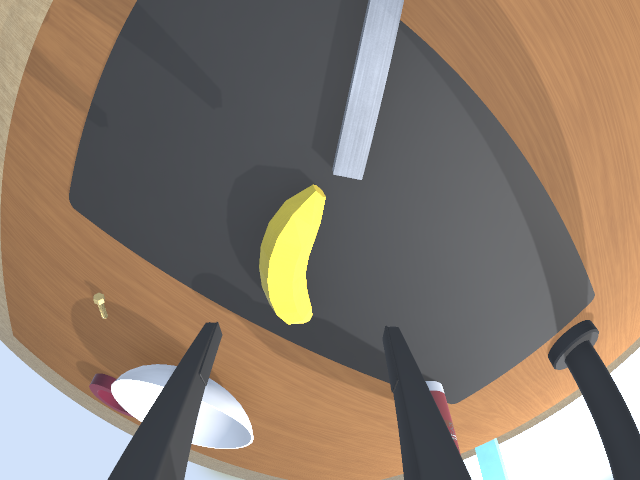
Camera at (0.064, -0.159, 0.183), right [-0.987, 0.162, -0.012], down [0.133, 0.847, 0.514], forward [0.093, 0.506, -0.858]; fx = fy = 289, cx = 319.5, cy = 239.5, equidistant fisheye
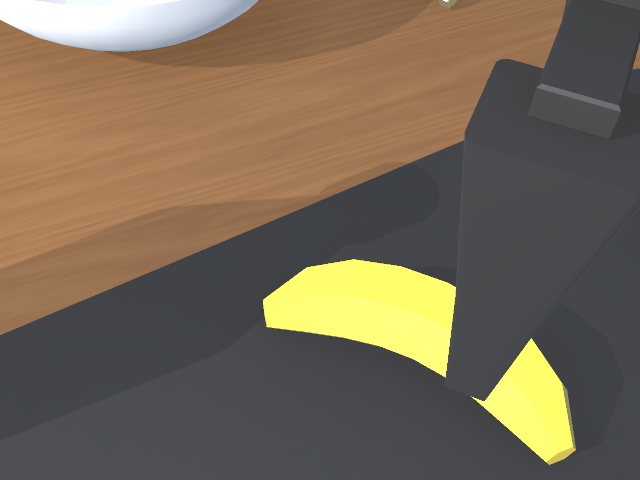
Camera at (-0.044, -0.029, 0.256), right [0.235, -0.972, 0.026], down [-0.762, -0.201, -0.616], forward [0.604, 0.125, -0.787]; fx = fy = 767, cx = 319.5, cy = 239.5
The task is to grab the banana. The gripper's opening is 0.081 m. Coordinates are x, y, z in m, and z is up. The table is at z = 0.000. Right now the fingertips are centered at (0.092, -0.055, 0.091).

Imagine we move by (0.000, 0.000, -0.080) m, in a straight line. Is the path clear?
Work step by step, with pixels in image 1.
Path of the gripper's tip: (300, 332) to (307, 245)
Height above the table: 0.091 m to 0.011 m
Nothing is in the way.
Answer: Yes.

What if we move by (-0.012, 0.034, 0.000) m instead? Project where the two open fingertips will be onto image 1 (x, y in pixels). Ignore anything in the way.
(262, 366) and (404, 366)

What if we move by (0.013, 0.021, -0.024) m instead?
(223, 322) and (356, 326)

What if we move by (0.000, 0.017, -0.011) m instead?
(237, 334) and (381, 336)

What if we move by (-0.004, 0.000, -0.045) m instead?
(246, 273) and (379, 275)

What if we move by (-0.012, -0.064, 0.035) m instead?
(145, 265) and (442, 270)

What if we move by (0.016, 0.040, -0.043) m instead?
(237, 322) and (352, 325)

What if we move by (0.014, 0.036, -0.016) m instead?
(229, 347) and (358, 351)

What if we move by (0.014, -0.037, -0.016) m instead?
(180, 252) and (346, 255)
